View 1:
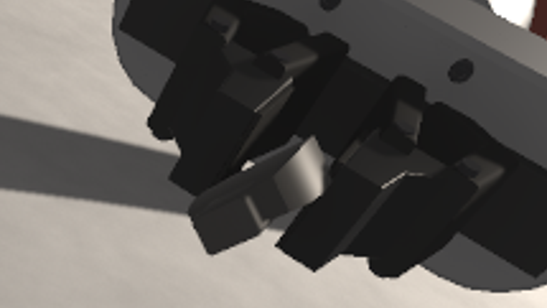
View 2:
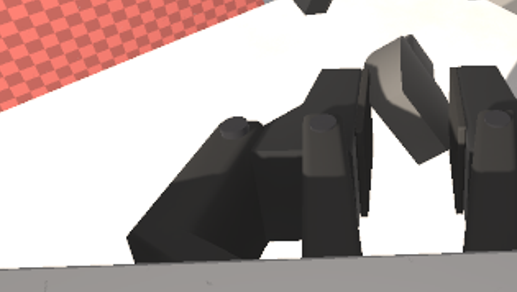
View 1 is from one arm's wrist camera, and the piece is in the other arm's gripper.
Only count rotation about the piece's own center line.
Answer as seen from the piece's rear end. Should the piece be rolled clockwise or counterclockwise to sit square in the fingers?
Clockwise

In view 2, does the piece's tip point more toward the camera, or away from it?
Away

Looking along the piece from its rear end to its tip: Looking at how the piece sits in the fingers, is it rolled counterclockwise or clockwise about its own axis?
Counterclockwise

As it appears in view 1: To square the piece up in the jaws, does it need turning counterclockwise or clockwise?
Counterclockwise

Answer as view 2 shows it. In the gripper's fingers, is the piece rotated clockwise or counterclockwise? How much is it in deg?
Counterclockwise, 31 degrees
